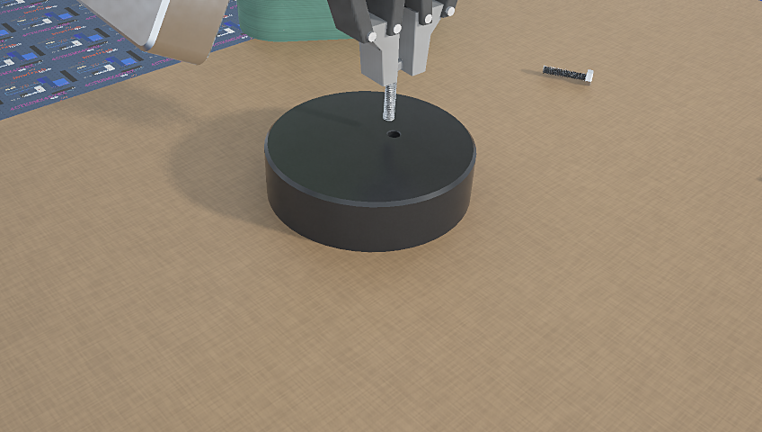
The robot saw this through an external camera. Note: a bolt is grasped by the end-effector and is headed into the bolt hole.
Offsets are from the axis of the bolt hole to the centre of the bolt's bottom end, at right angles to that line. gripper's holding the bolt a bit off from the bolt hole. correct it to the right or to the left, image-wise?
to the right
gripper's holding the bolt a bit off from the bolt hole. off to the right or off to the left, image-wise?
to the left
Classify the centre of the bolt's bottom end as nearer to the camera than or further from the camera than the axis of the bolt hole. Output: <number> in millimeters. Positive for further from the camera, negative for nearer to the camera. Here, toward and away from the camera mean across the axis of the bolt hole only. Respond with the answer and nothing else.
1
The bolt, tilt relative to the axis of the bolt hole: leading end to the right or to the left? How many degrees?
Left, 1 degree
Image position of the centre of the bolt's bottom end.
[388, 118]
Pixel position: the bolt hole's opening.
[393, 133]
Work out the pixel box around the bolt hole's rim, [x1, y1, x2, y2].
[387, 130, 400, 137]
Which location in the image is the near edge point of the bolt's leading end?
[388, 121]
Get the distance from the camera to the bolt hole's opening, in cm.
41.0 cm
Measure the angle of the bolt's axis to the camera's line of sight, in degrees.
60 degrees
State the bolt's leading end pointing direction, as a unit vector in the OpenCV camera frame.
[-0.06, 0.80, 0.60]
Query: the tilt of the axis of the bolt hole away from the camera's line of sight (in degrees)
59 degrees
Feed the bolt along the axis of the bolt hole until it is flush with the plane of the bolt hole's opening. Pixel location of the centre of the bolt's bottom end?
[387, 132]
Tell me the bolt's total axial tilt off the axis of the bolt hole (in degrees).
1 degree
